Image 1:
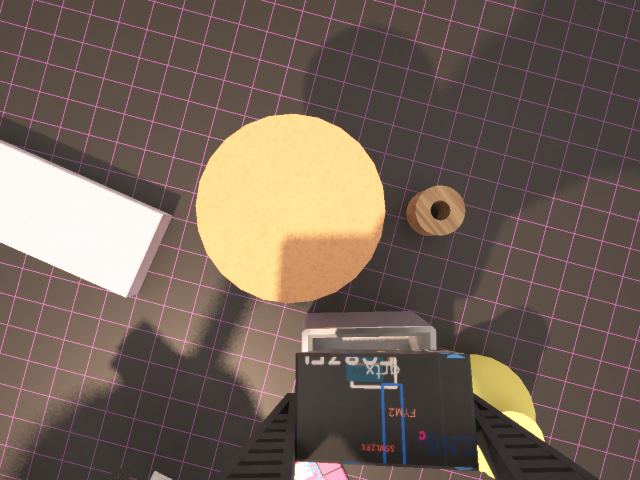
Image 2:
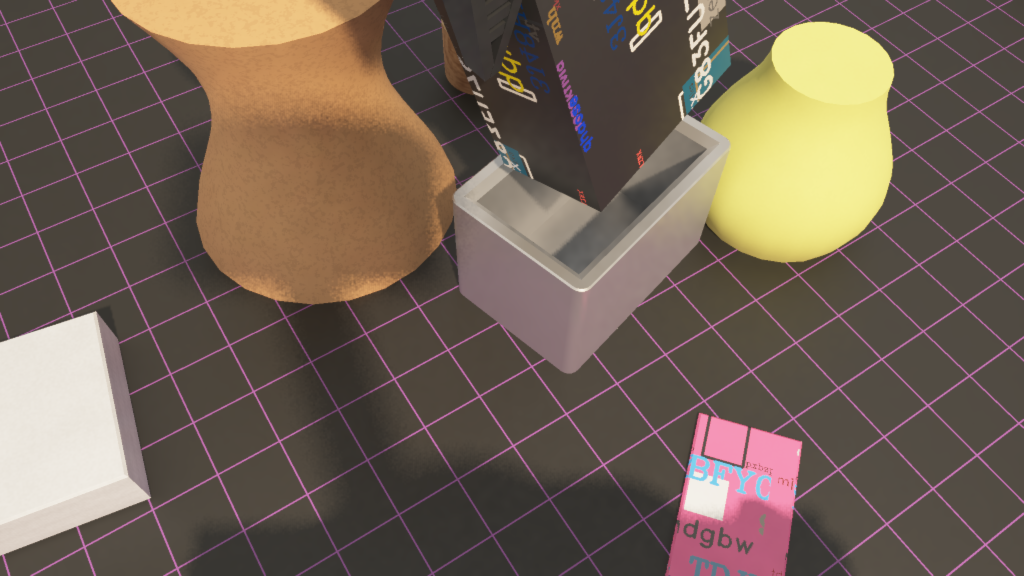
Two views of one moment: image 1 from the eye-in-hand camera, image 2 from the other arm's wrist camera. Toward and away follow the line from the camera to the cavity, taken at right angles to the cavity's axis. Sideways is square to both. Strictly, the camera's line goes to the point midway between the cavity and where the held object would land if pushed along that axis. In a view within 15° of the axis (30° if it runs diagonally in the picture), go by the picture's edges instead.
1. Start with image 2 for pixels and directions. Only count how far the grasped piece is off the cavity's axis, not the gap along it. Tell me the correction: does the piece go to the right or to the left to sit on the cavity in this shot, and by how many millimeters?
To the left, 3.2 millimeters

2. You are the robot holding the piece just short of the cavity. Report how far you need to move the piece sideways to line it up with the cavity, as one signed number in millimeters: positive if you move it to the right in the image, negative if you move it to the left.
-3.2 mm

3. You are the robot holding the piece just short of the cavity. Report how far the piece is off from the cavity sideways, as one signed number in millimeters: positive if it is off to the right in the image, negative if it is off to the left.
+3.2 mm

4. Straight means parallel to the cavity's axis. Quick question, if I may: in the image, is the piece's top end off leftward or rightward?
It is off 16.9° leftward.

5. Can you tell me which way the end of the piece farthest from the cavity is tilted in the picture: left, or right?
Left

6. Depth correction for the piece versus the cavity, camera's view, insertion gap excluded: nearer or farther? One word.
nearer
